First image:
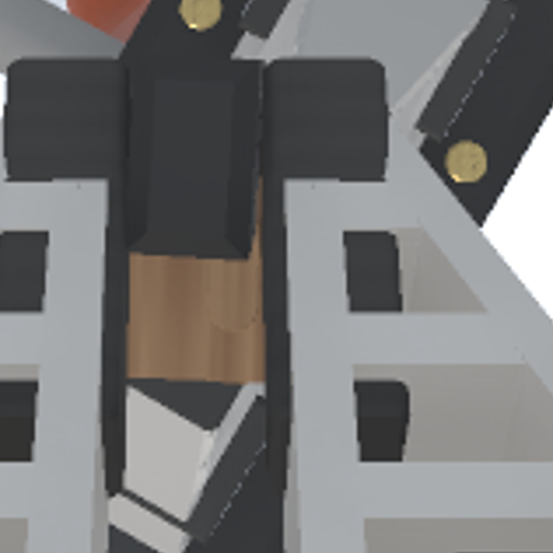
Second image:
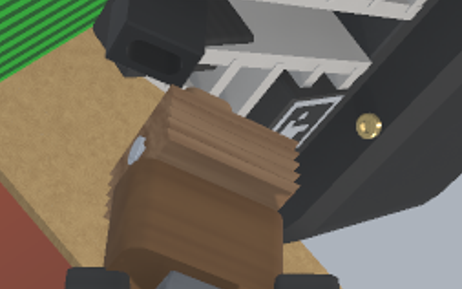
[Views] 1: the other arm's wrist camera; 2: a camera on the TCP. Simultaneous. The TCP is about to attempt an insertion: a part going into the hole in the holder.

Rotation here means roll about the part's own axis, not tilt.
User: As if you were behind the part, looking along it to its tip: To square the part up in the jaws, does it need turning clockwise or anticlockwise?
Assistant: anticlockwise
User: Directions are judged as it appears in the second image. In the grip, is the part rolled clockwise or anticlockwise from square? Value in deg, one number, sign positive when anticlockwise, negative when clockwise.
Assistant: -28.0
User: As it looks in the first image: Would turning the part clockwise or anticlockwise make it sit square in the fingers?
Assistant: clockwise
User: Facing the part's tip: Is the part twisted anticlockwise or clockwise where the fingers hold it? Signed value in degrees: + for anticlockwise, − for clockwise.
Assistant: 28.0
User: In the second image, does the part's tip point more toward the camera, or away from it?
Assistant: away
